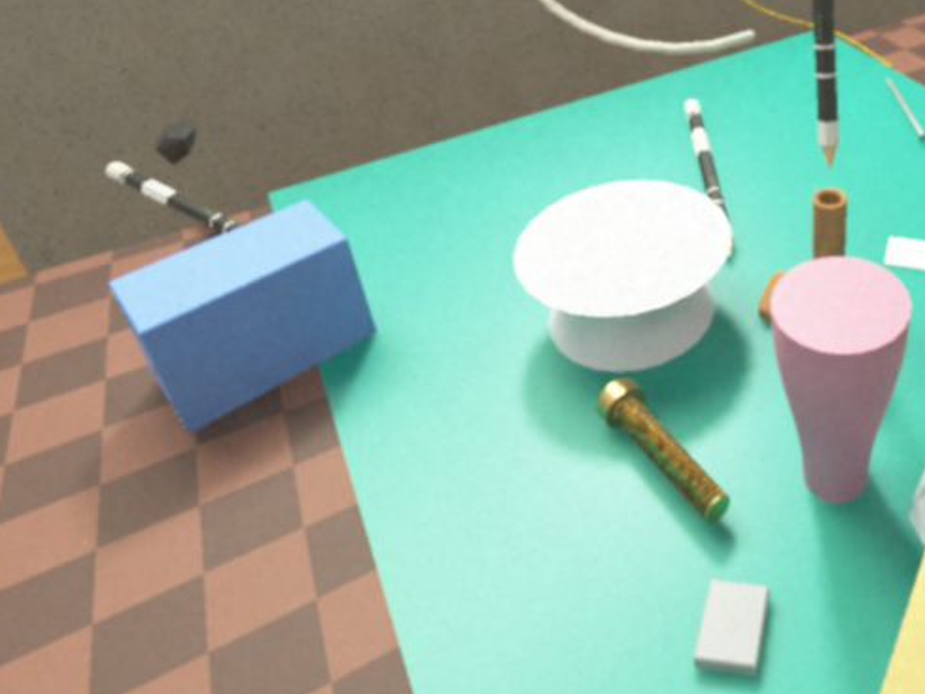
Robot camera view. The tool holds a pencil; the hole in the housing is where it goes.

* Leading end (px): (830, 170)
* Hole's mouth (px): (830, 197)
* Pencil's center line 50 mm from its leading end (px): (824, 36)
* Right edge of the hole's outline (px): (841, 197)
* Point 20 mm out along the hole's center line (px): (831, 151)
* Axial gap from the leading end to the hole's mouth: 10 mm
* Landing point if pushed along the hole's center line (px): (829, 192)
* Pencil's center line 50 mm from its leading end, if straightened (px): (832, 47)
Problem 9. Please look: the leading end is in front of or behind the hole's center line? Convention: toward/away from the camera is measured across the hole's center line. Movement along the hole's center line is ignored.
Behind
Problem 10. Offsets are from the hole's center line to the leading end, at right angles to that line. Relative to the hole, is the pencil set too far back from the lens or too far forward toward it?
Too far back from the lens, 3 mm.
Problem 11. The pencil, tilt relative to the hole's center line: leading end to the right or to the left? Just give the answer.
Right
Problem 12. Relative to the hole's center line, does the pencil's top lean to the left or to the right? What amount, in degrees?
Left, 3°
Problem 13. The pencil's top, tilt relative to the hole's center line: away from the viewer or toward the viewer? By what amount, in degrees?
Away, 16°
